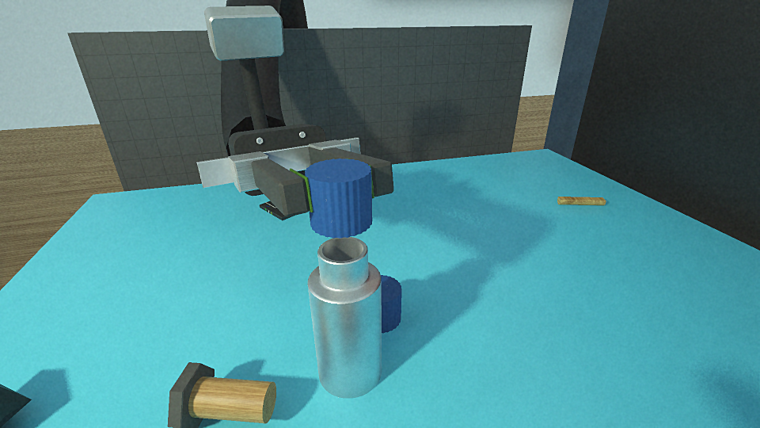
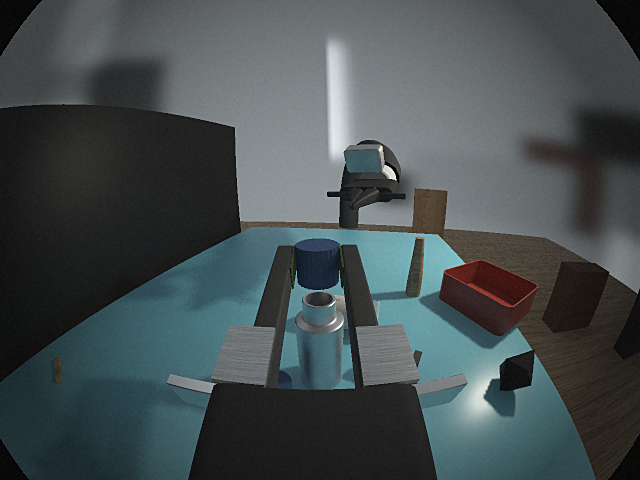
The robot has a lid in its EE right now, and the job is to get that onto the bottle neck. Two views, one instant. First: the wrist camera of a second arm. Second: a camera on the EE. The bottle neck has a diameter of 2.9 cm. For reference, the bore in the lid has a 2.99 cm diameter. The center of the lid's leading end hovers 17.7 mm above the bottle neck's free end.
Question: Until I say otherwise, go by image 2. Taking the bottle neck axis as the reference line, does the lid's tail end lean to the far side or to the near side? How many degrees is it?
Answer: 0°
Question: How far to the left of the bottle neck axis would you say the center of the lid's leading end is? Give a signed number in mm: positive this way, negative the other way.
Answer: 0
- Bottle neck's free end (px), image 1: [342, 249]
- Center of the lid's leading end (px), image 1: [341, 222]
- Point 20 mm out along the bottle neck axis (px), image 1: [340, 218]
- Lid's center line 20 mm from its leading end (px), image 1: [339, 189]
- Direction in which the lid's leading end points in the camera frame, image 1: [0.01, 0.88, 0.47]
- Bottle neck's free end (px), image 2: [318, 298]
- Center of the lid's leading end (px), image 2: [318, 280]
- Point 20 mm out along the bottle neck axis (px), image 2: [318, 277]
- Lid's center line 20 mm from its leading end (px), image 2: [317, 257]
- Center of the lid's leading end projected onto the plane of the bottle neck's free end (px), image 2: [318, 298]
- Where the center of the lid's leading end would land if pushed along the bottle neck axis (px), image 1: [343, 248]
